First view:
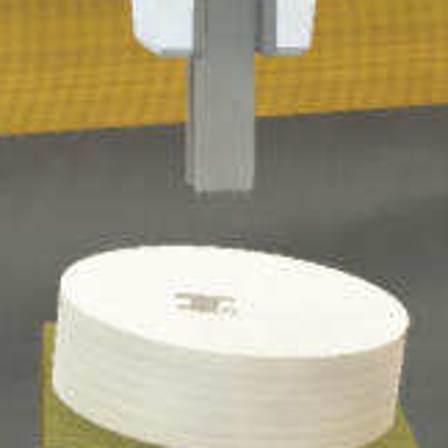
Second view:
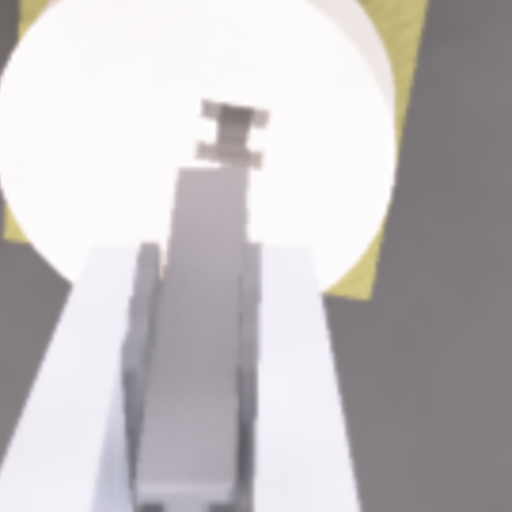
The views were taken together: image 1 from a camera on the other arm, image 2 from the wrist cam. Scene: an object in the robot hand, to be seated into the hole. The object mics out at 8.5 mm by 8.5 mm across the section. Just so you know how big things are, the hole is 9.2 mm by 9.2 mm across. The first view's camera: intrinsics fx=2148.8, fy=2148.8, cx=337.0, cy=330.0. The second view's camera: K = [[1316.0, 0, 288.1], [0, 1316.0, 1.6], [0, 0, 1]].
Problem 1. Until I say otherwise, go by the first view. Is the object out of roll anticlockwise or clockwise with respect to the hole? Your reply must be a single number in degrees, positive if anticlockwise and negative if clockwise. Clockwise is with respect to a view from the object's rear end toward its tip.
8

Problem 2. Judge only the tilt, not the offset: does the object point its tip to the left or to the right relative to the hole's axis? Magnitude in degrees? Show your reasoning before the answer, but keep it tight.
Tip at x=219, y=188
20 mm back along its center line: x=220, y=55
If it were straight, that would be at x=234, y=57
The difference has a component of 14.2 px to the left
At about 6.79 px/mm, that's 14.2 / 6.79 = 2.1 mm
Its rear end leans asin(2.1 / 20) = 6° that way, so its tip points to the right
Answer: Right, 6°

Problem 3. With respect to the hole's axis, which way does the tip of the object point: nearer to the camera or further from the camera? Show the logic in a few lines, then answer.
If it were straight, the object would be seen about 76° from end-on
It's seen about 80° from end-on
Its rear end leans 80 - 76 = 4° further from the camera, so its tip points nearer to the camera
Answer: Nearer

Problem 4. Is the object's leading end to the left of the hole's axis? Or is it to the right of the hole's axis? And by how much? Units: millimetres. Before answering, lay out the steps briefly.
Tip at x=219, y=188, hole at x=205, y=302
Gap along the axis ≈ 18.7 mm
Pushed straight in, it lands at x=206, y=306
Its miss has a component of 1.0 px to the right
Scale that way ≈ 6.54 px/mm
Offset = 1.0 / 6.54 = 0.2 mm
Answer: Right, 0.2 mm
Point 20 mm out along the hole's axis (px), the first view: x=219, y=177
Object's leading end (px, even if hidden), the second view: x=214, y=193
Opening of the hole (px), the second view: x=231, y=135
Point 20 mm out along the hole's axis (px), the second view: x=210, y=211
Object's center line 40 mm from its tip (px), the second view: x=192, y=446
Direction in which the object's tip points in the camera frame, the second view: [0.00, -0.45, 0.89]
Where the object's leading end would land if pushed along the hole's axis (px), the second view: x=233, y=124
